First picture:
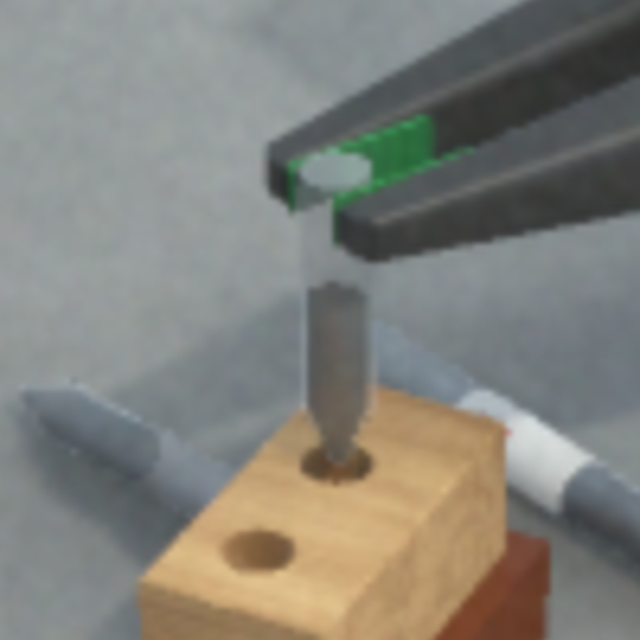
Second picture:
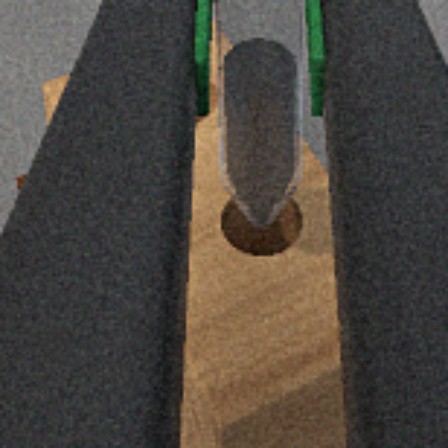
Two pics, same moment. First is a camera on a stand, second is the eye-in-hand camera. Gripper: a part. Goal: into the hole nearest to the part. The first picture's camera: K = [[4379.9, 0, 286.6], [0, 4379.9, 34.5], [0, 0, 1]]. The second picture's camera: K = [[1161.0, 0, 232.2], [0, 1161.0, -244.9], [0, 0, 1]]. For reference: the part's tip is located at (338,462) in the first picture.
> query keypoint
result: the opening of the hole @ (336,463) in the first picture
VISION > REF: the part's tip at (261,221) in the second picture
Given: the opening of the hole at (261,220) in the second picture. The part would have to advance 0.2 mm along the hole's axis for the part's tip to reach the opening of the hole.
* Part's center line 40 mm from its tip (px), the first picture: (335,198)
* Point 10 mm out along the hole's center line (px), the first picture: (336,399)
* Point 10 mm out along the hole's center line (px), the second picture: (261,161)
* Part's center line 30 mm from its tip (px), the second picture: (259,29)
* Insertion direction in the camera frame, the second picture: [0.02, 0.87, 0.50]
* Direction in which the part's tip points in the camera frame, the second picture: [0.02, 0.87, 0.50]
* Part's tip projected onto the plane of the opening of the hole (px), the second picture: (261,222)
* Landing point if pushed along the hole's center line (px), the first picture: (338,463)
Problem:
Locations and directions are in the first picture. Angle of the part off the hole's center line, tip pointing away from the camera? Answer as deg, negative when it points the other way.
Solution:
0
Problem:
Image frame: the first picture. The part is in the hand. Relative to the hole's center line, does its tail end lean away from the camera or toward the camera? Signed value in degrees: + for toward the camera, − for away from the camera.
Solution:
0
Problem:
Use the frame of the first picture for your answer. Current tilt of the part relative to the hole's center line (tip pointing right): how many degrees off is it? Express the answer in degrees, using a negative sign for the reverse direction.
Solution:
0
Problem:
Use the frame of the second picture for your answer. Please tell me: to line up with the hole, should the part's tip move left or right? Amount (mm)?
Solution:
Right, 0.1 mm
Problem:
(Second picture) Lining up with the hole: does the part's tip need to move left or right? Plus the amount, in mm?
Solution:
Right, 0.1 mm
